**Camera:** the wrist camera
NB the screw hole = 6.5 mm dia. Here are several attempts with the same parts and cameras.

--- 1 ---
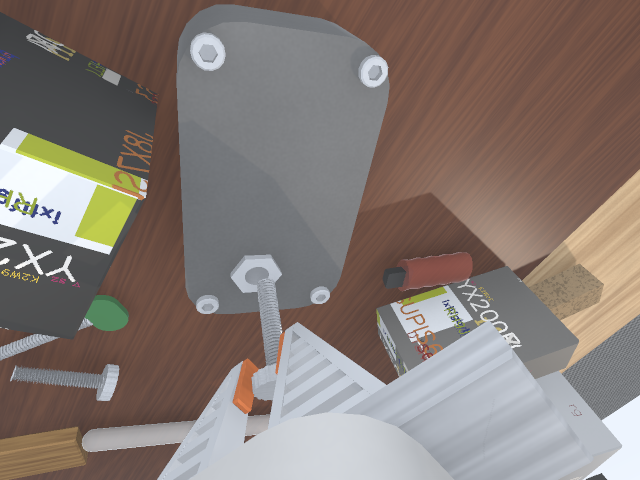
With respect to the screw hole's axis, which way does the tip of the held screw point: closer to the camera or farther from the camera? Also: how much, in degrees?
Closer, 9°
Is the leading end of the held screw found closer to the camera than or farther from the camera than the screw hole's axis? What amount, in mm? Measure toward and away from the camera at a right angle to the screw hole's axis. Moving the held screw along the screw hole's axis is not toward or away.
Farther, 2.9 mm
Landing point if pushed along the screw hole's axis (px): (265,282)

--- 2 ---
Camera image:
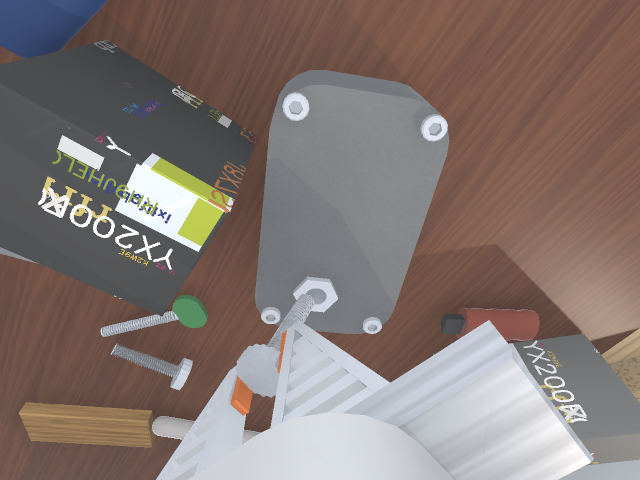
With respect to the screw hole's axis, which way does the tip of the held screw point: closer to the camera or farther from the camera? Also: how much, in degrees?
Farther, 6°
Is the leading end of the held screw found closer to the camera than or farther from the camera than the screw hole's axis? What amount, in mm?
Closer, 3.9 mm
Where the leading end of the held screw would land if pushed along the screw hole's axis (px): (306,286)

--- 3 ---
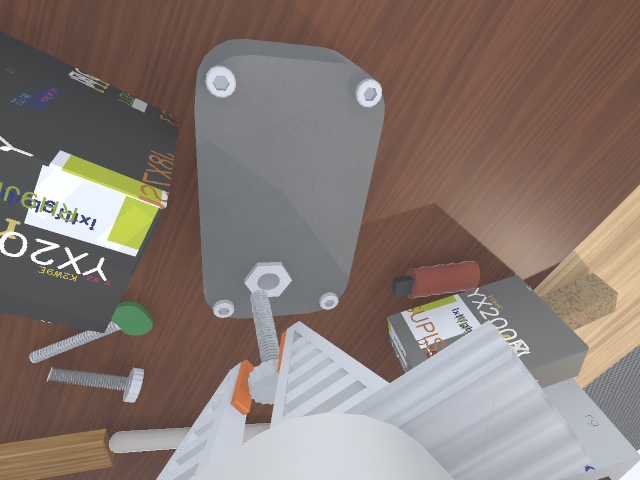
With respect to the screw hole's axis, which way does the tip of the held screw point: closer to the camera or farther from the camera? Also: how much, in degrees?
Closer, 2°
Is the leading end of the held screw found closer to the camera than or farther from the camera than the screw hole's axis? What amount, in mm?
Farther, 0.3 mm
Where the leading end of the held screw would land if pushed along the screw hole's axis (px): (257,285)

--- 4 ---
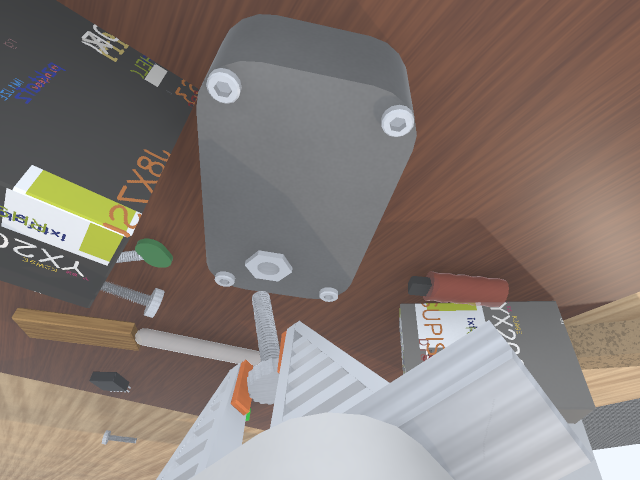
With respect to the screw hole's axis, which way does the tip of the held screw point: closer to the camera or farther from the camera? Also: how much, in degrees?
Farther, 18°
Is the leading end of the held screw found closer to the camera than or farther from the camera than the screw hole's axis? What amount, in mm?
Farther, 2.4 mm
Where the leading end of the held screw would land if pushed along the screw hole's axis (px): (265,272)

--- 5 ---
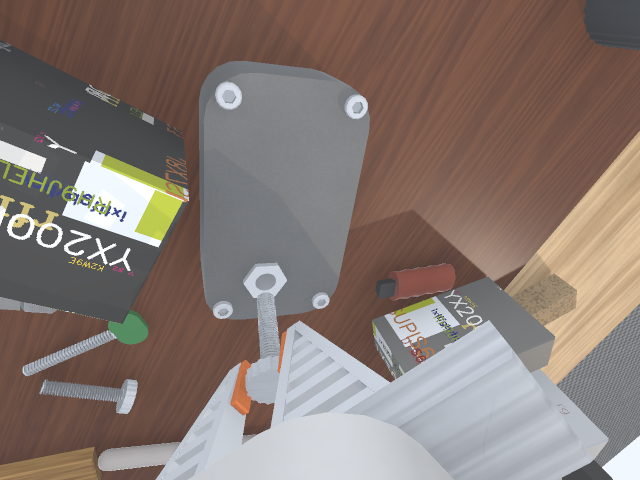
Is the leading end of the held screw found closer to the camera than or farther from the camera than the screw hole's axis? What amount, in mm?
Closer, 3.1 mm
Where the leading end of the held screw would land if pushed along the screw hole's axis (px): (258,276)

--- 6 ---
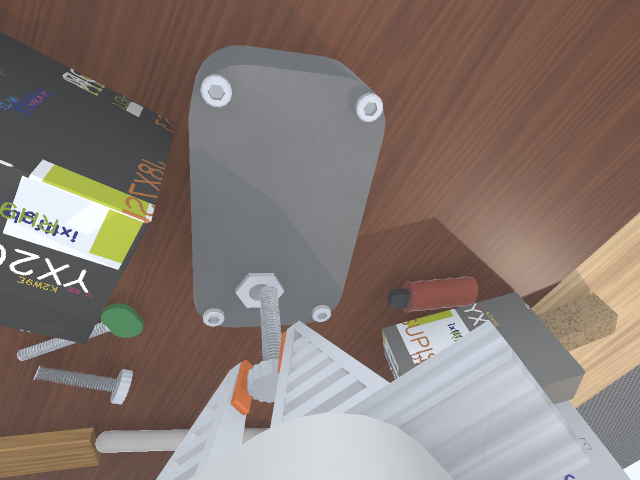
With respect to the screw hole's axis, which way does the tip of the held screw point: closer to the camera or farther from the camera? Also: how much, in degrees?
Closer, 2°
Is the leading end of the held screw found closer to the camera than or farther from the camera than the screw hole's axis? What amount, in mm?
Closer, 1.6 mm
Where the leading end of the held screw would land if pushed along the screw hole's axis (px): (268,287)

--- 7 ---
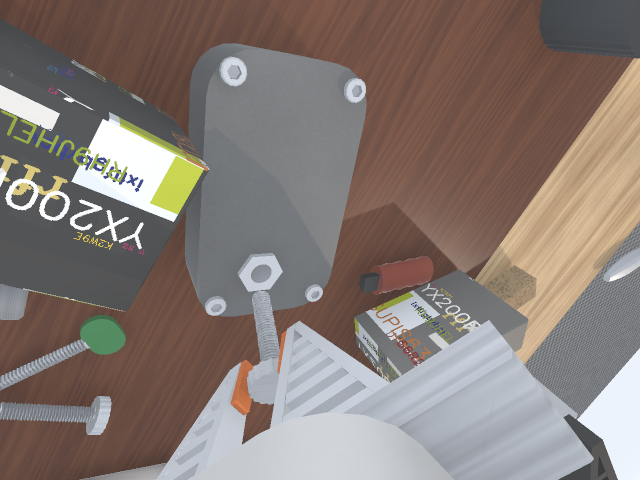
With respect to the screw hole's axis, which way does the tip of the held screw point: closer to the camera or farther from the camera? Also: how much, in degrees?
Closer, 1°
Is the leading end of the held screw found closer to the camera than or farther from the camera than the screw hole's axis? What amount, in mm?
Farther, 0.6 mm
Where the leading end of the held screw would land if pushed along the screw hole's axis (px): (251,281)

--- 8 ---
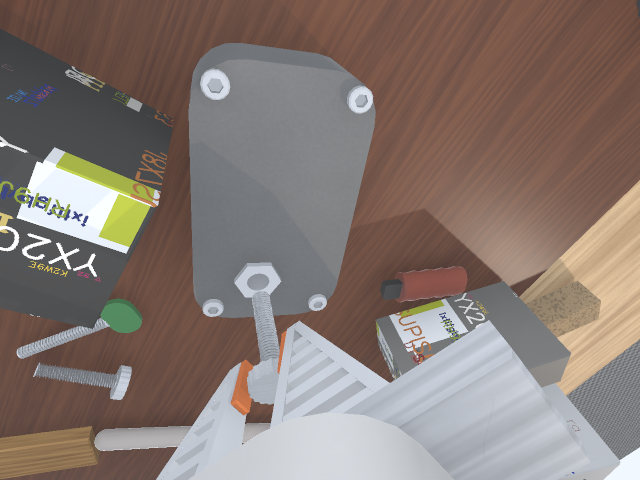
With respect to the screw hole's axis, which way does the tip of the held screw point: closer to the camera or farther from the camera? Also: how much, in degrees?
0°
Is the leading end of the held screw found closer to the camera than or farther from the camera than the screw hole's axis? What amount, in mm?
0.0 mm
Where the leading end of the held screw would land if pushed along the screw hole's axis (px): (258,282)
